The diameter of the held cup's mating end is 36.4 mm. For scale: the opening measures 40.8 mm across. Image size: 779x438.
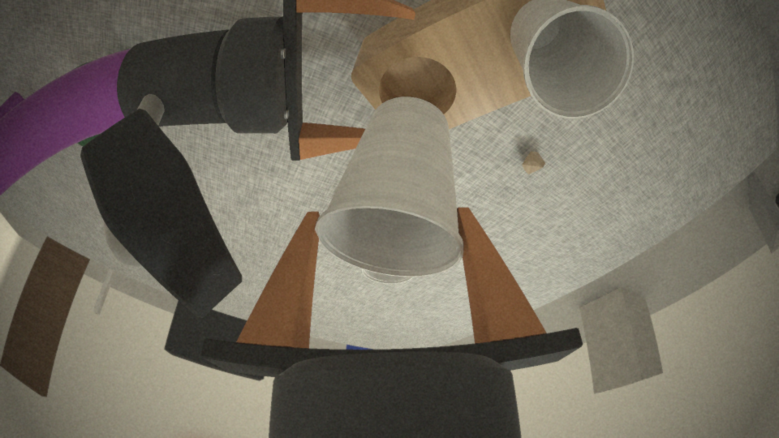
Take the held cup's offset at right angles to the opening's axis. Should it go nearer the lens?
Yes

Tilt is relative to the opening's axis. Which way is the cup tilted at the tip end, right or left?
Right

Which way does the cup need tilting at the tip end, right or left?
Left

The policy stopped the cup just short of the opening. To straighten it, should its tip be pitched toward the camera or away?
Its tip should be pitched away from the camera.

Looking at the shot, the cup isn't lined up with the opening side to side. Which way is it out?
Left

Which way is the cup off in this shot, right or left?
It's off to the left.
